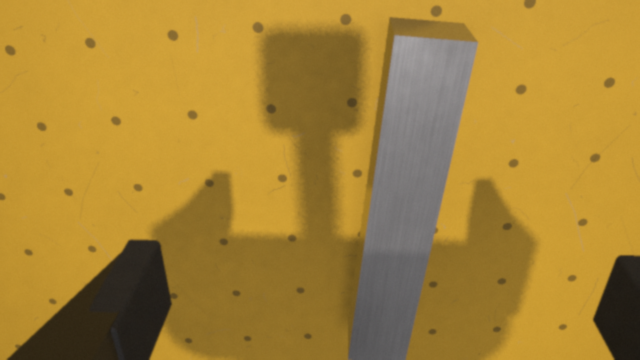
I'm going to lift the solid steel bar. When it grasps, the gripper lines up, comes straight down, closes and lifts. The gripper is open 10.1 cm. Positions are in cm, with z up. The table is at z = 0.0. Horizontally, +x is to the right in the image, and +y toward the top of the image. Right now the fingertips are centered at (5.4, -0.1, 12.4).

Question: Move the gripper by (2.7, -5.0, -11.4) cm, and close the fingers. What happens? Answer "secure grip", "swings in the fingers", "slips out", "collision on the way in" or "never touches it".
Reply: secure grip
